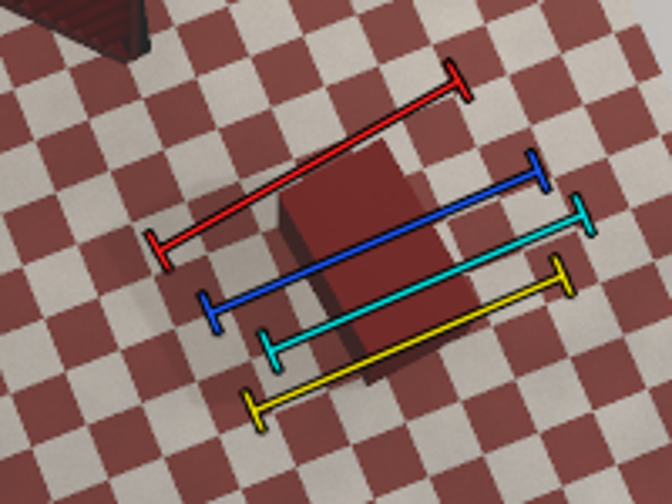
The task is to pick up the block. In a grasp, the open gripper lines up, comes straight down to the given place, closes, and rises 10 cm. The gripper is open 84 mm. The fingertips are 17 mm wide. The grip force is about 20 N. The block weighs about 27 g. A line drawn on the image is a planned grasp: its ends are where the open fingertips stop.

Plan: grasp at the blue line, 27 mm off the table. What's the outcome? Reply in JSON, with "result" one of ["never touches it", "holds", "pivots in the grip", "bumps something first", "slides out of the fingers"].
{"result": "never touches it"}
